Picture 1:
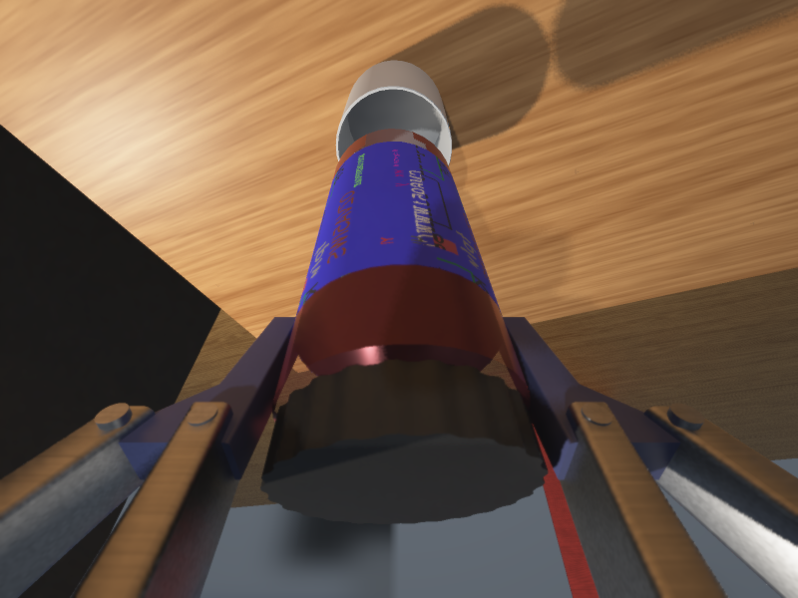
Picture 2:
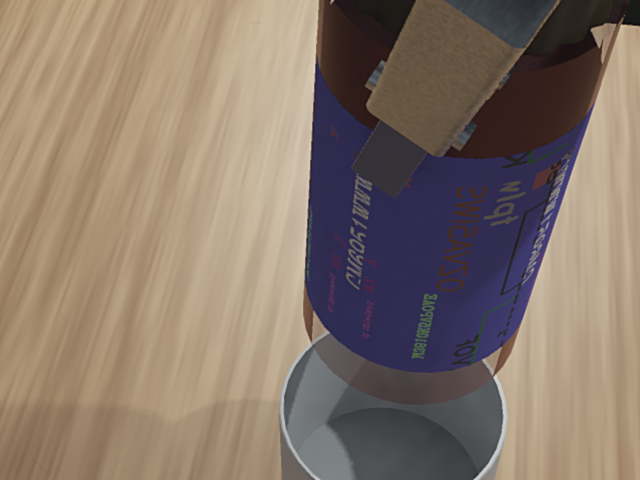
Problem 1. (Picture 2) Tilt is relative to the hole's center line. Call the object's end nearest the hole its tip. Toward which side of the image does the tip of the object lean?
Left

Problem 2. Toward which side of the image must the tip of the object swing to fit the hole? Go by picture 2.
Right

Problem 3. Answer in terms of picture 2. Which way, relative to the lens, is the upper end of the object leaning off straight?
Toward the lens

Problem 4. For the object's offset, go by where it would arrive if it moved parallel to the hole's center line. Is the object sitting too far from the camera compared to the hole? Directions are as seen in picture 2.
No

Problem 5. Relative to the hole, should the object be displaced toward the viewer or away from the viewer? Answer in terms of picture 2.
Away from the viewer

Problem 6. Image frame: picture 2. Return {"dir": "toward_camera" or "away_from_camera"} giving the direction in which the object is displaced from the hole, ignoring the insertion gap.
{"dir": "toward_camera"}

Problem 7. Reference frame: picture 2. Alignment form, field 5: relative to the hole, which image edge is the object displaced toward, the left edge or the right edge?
Right edge

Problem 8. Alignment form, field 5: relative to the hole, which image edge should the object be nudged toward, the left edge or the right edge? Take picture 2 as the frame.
Left edge

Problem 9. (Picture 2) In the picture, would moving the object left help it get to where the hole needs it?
Yes
